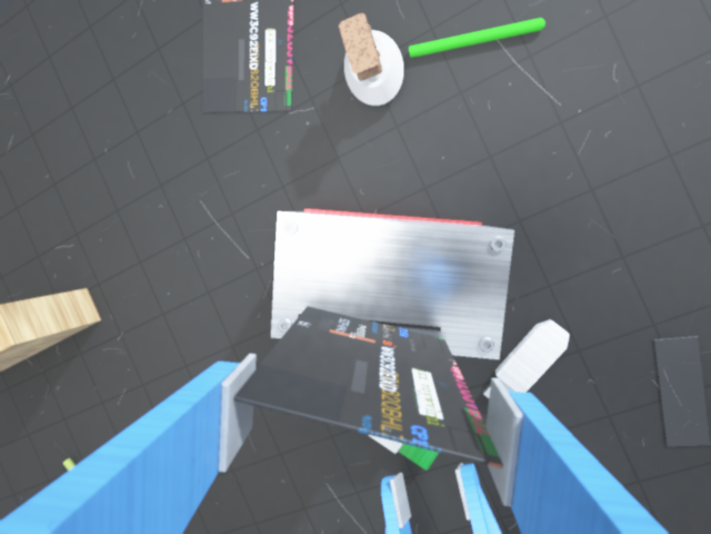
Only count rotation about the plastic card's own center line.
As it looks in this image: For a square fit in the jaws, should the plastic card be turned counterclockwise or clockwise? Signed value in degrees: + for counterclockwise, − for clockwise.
+8.4
